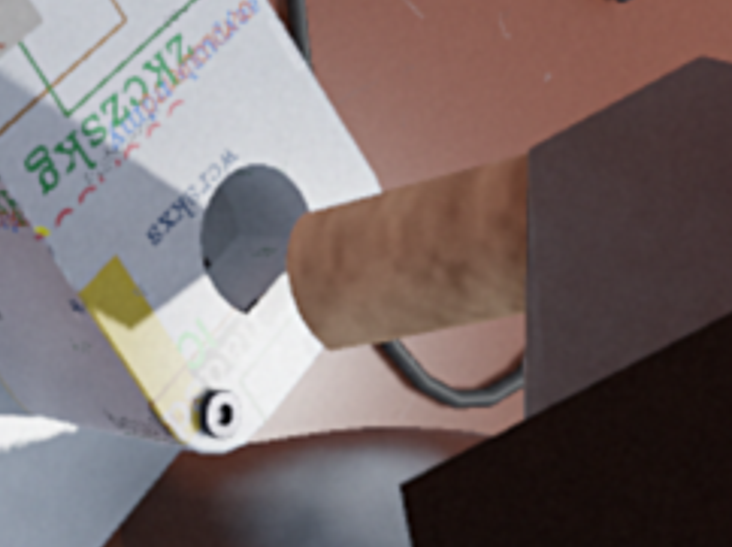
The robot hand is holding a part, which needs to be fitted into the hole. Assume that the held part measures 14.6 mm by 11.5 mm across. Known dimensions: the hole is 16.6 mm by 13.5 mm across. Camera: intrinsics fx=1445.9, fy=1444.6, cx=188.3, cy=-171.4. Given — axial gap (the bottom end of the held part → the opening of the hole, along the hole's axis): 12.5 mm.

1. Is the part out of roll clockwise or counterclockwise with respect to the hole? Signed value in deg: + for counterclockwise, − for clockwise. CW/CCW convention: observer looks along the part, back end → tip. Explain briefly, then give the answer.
Across its tip, its midline runs from (301, 242) to (349, 320)
Matched to the hole, that would run from (300, 242) to (350, 320)
So it's rolled about 1° clockwise
Answer: -1
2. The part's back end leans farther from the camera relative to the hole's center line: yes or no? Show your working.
Tip at (325, 281)
20 mm back along its center line: (491, 243)
If it were straight, that would be at (469, 288)
The difference has a component of 31.4 px farther from the camera
At about 7.3 px/mm, that's 31.4 / 7.3 = 4.3 mm
Its back end leans asin(4.3 / 20) = 12° that way, so its tip points closer to the camera
Answer: yes
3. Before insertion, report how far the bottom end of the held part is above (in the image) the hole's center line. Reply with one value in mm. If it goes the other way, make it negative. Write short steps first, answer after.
Tip at (325, 281), hole at (259, 239)
Gap along the axis ≈ 12.5 mm
Pushed straight in, it lands at (250, 278)
Its miss has a component of 39.5 px down in the image
Scale that way ≈ 9.37 px/mm
Offset = 39.5 / 9.37 = 4.2 mm
Answer: -4.2
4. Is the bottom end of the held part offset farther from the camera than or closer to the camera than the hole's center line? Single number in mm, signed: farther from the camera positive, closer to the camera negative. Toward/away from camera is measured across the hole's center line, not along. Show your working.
Tip at (325, 281), hole at (259, 239)
Gap along the axis ≈ 12.5 mm
Pushed straight in, it lands at (250, 278)
Its miss has a component of 8.6 px closer to the camera
Scale that way ≈ 7.0 px/mm
Offset = 8.6 / 7.0 = 1.2 mm
Answer: -1.2
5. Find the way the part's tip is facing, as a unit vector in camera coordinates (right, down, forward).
[-0.75, 0.36, 0.56]
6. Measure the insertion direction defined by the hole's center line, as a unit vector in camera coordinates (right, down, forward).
[-0.59, 0.21, 0.78]
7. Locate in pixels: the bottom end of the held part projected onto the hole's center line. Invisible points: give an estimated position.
(334, 239)
